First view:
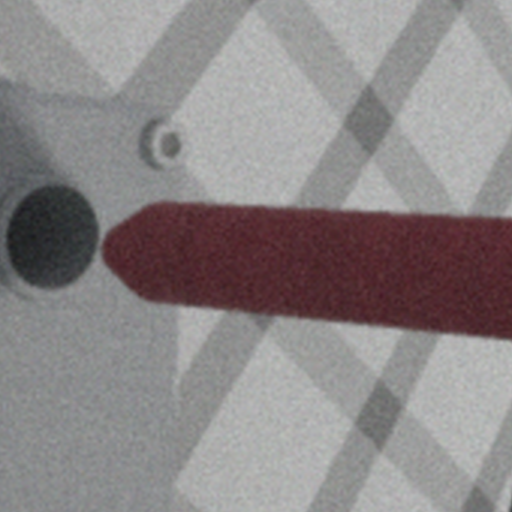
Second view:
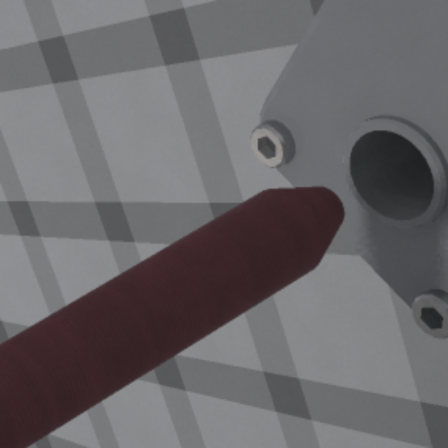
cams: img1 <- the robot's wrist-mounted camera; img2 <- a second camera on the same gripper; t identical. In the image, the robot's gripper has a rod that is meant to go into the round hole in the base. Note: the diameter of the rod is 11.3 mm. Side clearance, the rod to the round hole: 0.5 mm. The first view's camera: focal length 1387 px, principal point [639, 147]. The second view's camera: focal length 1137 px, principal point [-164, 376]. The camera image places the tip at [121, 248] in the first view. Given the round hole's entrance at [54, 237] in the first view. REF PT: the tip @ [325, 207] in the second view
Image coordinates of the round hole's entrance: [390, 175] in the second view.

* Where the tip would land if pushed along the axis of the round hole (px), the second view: [389, 168]
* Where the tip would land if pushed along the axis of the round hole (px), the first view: [58, 243]
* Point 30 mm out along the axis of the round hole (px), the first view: [235, 250]
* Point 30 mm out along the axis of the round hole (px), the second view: [212, 283]
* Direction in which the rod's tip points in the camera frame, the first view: [-0.85, -0.01, 0.52]
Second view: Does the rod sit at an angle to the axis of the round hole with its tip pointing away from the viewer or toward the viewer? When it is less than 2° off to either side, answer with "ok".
ok
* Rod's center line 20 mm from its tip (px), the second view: [203, 280]
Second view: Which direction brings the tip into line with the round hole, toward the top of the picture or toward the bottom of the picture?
Down
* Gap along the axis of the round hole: 11 mm
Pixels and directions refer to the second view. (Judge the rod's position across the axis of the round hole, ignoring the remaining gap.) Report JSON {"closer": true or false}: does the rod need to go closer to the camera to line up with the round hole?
{"closer": false}
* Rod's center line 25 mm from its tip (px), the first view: [281, 261]
